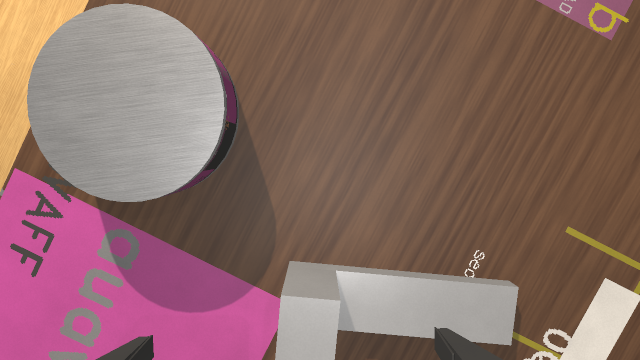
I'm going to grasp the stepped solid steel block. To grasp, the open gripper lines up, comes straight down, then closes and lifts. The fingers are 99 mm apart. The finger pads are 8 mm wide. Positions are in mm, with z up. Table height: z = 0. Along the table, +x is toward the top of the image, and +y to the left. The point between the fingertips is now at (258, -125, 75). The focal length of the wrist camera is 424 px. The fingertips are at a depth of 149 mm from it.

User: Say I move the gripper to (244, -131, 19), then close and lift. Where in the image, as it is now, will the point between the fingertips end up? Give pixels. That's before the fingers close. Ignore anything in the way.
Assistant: (312, 317)

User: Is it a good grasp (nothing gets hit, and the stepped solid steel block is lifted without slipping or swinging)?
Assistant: Yes

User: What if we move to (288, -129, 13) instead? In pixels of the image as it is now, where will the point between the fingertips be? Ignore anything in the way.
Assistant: (307, 226)

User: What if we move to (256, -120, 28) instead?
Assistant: (288, 300)
